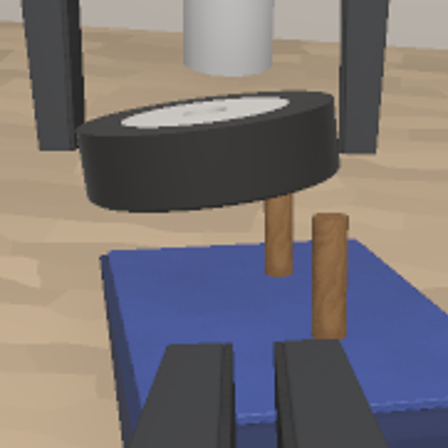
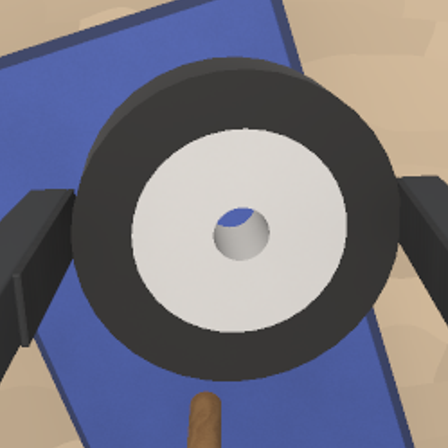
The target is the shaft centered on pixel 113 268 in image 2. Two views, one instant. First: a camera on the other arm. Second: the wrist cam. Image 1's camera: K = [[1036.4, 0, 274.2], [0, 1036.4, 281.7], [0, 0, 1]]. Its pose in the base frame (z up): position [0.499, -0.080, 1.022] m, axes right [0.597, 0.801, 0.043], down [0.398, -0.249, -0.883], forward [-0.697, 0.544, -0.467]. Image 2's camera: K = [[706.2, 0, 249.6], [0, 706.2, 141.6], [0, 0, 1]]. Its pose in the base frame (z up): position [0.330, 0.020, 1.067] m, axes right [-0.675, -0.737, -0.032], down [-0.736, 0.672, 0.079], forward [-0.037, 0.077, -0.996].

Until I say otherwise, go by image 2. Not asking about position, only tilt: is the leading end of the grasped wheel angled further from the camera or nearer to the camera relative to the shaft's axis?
Further
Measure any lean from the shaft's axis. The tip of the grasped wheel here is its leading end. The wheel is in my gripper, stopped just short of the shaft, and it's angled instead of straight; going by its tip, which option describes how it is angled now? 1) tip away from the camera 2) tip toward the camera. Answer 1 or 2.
1
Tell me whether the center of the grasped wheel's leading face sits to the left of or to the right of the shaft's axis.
Right
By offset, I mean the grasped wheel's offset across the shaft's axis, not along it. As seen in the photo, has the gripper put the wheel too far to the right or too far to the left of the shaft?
It has put it too far to the right.
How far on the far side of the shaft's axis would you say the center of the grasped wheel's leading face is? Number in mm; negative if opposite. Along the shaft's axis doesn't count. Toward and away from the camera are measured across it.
-23.9
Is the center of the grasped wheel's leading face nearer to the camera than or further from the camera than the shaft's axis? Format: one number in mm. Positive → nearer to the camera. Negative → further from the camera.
23.9
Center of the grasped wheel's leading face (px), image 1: [214, 181]
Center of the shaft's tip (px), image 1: [330, 216]
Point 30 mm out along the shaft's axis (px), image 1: [332, 91]
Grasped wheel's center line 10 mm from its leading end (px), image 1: [209, 137]
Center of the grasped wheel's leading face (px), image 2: [230, 203]
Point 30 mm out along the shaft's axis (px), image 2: [86, 346]
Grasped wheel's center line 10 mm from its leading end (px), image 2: [237, 222]
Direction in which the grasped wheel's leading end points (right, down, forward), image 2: [-0.14, -0.25, 0.96]
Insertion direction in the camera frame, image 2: [-0.03, -0.28, 0.96]
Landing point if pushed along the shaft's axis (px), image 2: [230, 183]
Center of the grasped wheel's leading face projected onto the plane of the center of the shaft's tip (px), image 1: [215, 231]
